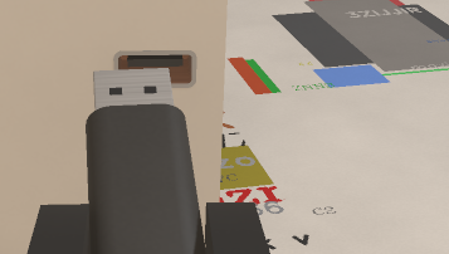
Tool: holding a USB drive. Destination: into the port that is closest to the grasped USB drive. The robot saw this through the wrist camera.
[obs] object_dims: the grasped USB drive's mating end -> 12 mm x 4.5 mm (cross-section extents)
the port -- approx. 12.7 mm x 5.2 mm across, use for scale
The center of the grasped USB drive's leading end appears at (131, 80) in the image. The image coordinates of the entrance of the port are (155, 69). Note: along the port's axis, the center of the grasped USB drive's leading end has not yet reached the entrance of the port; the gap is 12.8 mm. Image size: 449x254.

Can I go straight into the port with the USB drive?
Not yet. Tilt the USB drive's tail end 3.7 deg left and 15.0 deg to the near side, pivoting on its tip. Move the USB drive 4.0 mm right and 3.1 mm to the far side. Then guide it straight in.
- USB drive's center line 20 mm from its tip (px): (139, 164)
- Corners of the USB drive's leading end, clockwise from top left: (92, 70), (168, 66), (168, 90), (94, 93)
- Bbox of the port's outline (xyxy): [118, 54, 192, 84]
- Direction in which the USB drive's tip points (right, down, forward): [-0.07, -0.75, 0.66]
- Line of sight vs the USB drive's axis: 36.6 deg
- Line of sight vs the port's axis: 20.8 deg
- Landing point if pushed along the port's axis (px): (131, 52)
